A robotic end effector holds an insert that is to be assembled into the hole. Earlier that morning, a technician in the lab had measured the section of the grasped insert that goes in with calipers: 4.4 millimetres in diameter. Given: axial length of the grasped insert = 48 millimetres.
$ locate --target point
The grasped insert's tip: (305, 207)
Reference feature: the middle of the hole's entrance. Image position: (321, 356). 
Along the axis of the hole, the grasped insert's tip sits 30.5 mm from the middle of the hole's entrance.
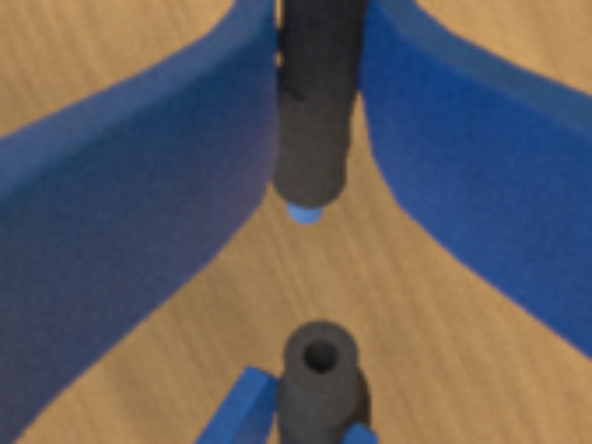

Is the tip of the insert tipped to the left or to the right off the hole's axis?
left
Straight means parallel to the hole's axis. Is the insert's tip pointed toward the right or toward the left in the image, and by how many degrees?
Toward the left, 4°
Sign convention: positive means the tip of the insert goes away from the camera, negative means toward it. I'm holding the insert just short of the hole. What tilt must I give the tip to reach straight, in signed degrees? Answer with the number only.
-6
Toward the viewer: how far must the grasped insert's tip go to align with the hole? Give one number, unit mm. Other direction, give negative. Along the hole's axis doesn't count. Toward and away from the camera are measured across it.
2.2
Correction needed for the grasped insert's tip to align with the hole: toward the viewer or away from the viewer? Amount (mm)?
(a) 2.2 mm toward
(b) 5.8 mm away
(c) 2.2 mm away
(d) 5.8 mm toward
a
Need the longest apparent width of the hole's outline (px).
36
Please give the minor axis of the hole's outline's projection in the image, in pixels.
34
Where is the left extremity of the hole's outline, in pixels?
(303, 357)
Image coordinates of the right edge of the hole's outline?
(339, 355)
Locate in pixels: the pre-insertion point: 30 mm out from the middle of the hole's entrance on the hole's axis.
(316, 225)
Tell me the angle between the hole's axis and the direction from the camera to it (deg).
28
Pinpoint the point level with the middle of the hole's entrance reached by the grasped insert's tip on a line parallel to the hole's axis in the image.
(311, 341)
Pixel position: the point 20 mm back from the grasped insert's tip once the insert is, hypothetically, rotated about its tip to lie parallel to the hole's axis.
(300, 99)
